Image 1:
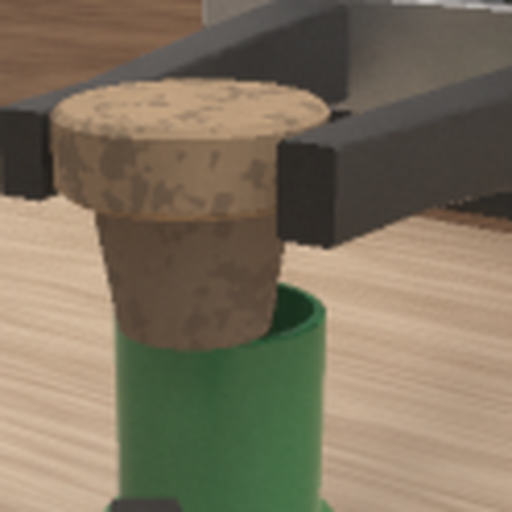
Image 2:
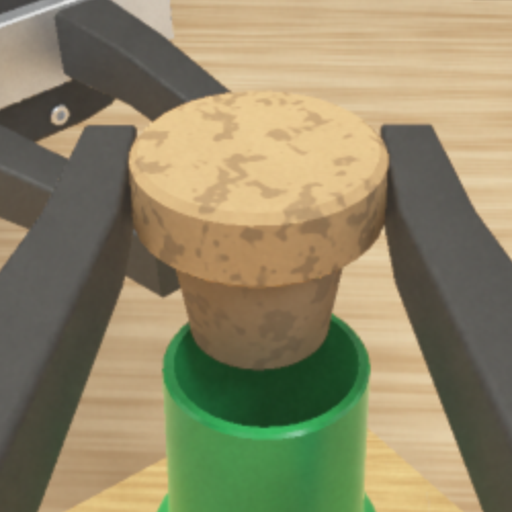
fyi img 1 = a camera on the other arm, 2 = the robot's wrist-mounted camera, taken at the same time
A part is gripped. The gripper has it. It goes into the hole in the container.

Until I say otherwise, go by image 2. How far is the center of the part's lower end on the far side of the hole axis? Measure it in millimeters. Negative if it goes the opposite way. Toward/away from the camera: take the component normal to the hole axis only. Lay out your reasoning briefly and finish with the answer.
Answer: Image 2: leading end at [259, 322], hole at [266, 359]
Image 1: leading end at [193, 323], hole at [219, 307]
Let g be the gap along the axis, d the offset away from image 2's camera, and s the offset to the right in image 2
s ≈ -0.8 mm
In image 2 it looks 4.6 mm out along the axis: 0.76 g + 0.65 d = 4.6
In image 1 it looks -1.9 mm out along the axis: 0.95 g - 0.27 d + 0.17 s = -1.9
Solving: g = 0.1 mm, d = 6.9 mm
Final answer: 6.9
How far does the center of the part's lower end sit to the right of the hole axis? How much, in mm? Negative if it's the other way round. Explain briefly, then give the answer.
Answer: Leading end at [259, 322], hole at [266, 359]
Gap along the axis ≈ 0.2 mm
Pushed straight in, it lands at [259, 323]
Its miss has a component of 6.7 px to the left
Scale that way ≈ 7.9 px/mm
Offset = 6.7 / 7.9 = 0.8 mm
Final answer: -0.8
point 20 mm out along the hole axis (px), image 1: [218, 145]
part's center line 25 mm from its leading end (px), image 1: [190, 112]
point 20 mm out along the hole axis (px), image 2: [266, 223]
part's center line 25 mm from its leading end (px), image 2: [258, 154]
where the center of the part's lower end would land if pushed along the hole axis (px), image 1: [193, 324]
